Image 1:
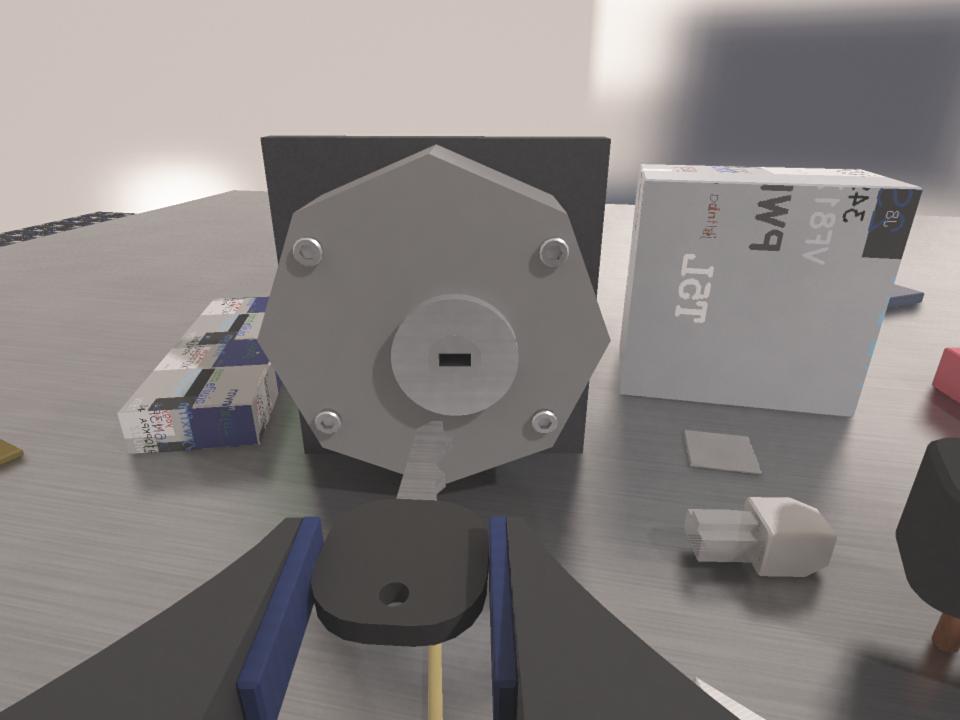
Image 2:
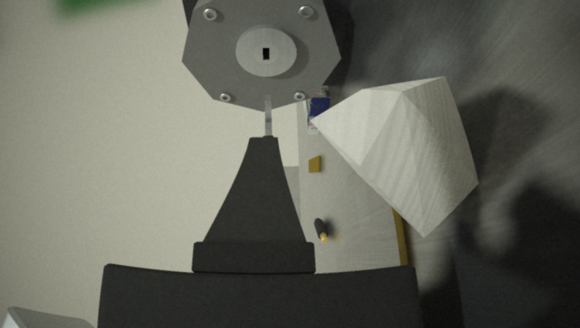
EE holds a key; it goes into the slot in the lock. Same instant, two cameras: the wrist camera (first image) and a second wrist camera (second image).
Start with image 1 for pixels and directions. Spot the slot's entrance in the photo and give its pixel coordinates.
(454, 360)
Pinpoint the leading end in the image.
(437, 426)
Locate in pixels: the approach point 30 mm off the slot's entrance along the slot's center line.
(450, 421)
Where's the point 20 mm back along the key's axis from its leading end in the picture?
(422, 489)
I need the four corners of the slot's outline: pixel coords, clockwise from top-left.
(438, 353), (470, 353), (470, 366), (438, 366)
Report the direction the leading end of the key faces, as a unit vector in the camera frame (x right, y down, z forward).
[0.06, -0.43, 0.90]
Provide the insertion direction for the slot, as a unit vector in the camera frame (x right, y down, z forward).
[-0.01, -0.41, 0.91]
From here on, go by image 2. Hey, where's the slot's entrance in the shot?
(266, 53)
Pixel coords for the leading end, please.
(268, 96)
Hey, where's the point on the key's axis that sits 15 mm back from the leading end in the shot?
(268, 123)
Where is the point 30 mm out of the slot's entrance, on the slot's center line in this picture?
(264, 93)
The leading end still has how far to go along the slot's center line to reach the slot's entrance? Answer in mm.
29.4 mm
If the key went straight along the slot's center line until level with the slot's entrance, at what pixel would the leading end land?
(269, 57)
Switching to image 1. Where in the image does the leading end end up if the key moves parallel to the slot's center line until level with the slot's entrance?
(444, 365)
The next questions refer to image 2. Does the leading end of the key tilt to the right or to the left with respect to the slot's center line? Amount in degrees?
left, 2°
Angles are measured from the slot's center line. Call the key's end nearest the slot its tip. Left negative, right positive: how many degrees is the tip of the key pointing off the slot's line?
-2°
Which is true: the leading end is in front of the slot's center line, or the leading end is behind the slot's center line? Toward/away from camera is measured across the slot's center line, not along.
behind
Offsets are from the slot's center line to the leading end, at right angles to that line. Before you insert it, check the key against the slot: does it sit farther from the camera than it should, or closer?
Farther
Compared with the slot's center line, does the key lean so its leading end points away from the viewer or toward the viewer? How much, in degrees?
toward, 4°
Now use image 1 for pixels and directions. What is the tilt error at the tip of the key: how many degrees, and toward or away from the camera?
2° toward the camera
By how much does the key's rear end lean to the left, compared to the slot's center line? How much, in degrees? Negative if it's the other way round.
4
